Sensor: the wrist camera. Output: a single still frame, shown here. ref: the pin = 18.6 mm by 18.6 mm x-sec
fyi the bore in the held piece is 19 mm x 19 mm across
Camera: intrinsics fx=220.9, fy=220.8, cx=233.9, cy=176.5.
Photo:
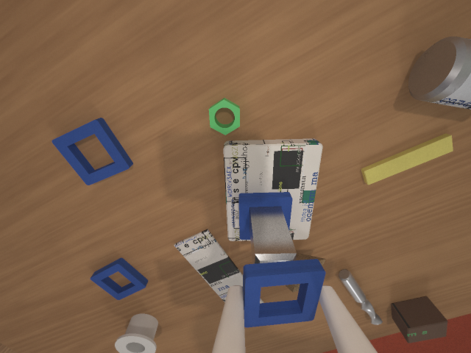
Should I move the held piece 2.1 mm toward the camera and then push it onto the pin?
No. Tilt the held piece's tail end 6° left, pivoting on its leading end. Then make that move, and guide it straight on.

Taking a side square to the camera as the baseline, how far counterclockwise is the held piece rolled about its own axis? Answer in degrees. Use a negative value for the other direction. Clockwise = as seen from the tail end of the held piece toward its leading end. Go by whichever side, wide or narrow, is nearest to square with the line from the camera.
-17

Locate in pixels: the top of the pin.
[275, 272]

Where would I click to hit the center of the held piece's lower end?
[278, 287]

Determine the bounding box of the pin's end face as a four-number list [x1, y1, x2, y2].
[259, 260, 292, 283]

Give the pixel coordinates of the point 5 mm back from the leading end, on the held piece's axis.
[281, 298]

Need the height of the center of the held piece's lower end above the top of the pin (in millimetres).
6.4 mm

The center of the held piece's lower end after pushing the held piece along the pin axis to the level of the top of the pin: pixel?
[275, 275]
